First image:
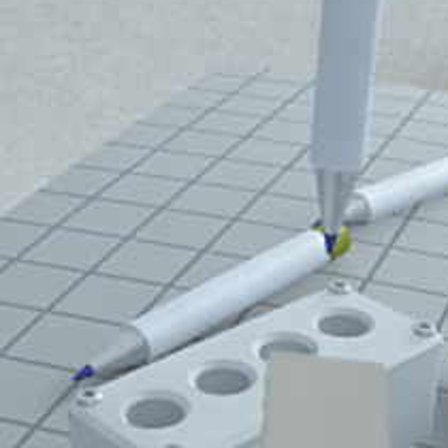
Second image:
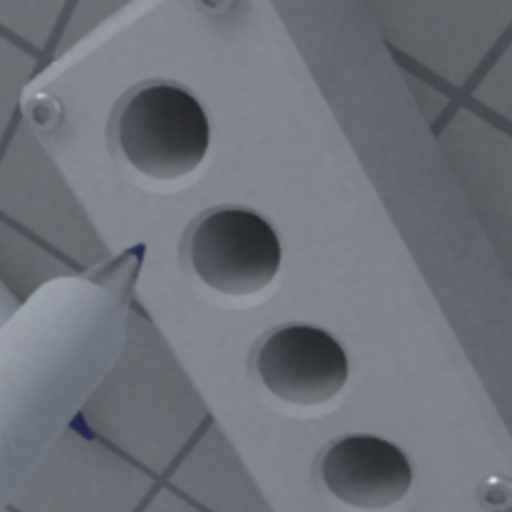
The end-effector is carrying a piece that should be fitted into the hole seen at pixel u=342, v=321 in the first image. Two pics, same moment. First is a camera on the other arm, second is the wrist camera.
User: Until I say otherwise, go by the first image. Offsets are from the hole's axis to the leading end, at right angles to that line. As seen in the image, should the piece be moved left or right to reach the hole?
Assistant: Right
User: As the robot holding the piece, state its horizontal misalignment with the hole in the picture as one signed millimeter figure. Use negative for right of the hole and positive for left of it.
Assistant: +5.4 mm
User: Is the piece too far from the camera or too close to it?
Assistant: Too close to the camera, by 8.3 mm.
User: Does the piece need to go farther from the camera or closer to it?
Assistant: Farther from the camera, by 8.3 mm.
